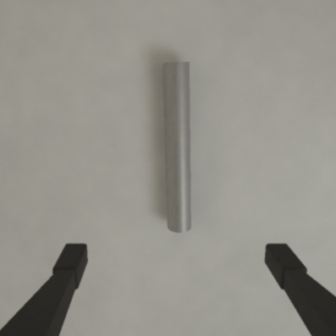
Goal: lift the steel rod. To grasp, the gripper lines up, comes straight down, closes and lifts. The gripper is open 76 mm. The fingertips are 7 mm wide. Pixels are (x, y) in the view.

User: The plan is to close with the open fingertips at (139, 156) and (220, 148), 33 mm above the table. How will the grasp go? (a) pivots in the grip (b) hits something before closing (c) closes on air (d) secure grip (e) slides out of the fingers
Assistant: c
